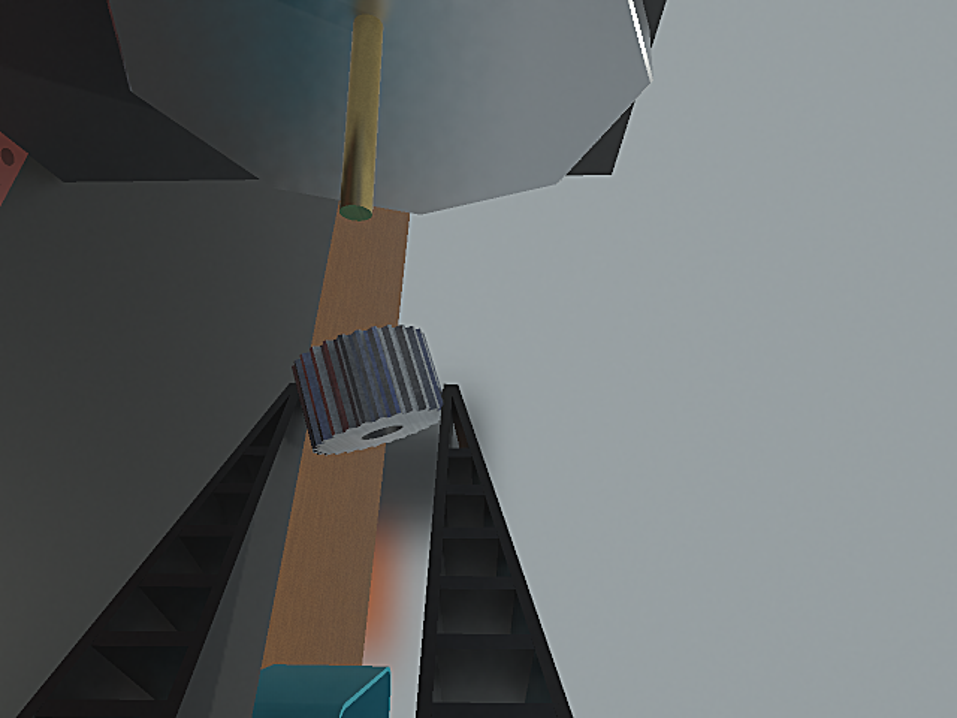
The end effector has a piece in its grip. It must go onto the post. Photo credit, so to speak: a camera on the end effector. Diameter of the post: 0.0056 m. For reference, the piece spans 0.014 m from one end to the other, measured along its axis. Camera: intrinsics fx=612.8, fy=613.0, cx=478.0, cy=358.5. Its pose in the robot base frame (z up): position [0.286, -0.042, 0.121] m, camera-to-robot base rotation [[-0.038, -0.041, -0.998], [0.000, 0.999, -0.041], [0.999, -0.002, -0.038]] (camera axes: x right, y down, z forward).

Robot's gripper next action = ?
Swing the piece's back end 17.9° left and 4.1° farther from the camera, pivoting on its leading end. Move the piece 2.2 mm left and 5.0 mm closer to the camera. Then guide it straight on.
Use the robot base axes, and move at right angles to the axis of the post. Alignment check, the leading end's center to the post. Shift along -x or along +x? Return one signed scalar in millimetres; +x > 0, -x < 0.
5.3
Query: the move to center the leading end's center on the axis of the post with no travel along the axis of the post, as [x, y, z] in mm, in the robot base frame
[5.3, -1.2, -0.9]
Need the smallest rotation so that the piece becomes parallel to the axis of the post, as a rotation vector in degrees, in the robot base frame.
[-18, 4, -1]
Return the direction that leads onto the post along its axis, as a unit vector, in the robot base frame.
[-0.22, -0.98, 0.00]
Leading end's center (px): [359, 353]
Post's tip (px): [355, 213]
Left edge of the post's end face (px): [339, 211]
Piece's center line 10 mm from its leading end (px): [375, 408]
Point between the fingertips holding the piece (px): [375, 395]
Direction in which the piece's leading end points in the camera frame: [-0.31, -0.92, 0.25]
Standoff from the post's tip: 23.2 mm
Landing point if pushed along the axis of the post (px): [367, 228]
